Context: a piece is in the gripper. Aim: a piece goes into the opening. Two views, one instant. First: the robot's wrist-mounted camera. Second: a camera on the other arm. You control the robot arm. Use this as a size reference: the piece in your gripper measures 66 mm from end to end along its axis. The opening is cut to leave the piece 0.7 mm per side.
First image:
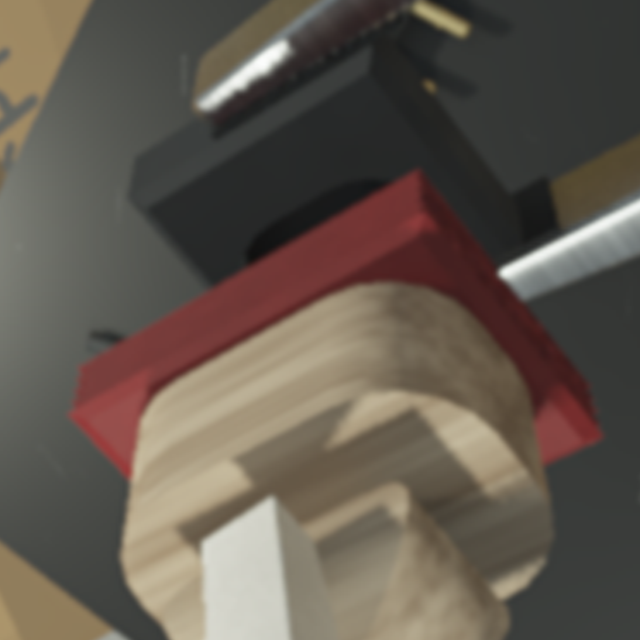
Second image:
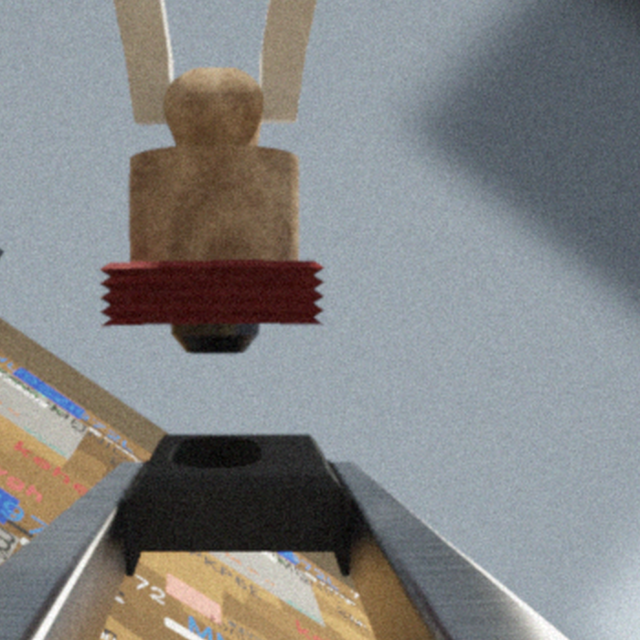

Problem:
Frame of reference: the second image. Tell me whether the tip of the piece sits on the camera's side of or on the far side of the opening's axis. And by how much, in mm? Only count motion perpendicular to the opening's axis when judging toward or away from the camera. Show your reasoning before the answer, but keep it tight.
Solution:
The second image: tip at (216, 350), opening at (215, 451)
The first image: tip at (326, 347), opening at (338, 254)
Let g be the gap along the axis, d the offset away from the second image's camera, and s the offset to the right in the second image
s ≈ 0.2 mm
In the second image it looks 23.4 mm out along the axis: 0.97 g + 0.23 d = 23.4
In the first image it looks -2.2 mm across the axis (right is positive): -0.82 d - 0.57 s = -2.2
Solving: g = 23.5 mm, d = 2.5 mm
Answer: 2.5 mm to the far side

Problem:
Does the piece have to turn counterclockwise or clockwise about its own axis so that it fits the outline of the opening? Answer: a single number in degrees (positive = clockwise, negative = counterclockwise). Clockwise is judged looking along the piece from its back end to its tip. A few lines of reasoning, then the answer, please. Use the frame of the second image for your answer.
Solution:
Across its tip, its midline runs from (186, 350) to (245, 350)
Matched to the opening, that would run from (186, 350) to (245, 350)
So it's rolled about 0°
Answer: 0

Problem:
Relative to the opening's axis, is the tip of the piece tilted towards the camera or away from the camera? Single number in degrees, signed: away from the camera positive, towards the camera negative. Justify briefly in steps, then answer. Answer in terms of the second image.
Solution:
If it were straight, the piece would be seen about 86° from end-on
It's seen about 86° from end-on
Its back end leans 86 - 86 = 0°
Answer: 0

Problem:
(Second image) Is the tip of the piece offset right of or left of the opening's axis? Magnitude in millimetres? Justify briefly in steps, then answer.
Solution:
Tip at (216, 350), opening at (215, 451)
Gap along the axis ≈ 23.4 mm
Pushed straight in, it lands at (216, 448)
Its miss has a component of 0.8 px right
Scale that way ≈ 4.22 px/mm
Offset = 0.8 / 4.22 = 0.2 mm
Answer: 0.2 mm right

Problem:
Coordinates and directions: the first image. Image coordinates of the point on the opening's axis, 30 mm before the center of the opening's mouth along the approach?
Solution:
(342, 367)

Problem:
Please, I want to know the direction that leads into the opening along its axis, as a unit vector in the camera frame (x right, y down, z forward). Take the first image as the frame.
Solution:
[0.16, -0.50, 0.85]

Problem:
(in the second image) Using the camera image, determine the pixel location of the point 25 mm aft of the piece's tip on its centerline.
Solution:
(215, 243)

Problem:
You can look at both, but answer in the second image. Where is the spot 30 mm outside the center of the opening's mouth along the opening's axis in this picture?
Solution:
(215, 322)

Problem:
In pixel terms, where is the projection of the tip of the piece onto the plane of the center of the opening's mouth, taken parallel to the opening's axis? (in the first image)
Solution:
(324, 261)
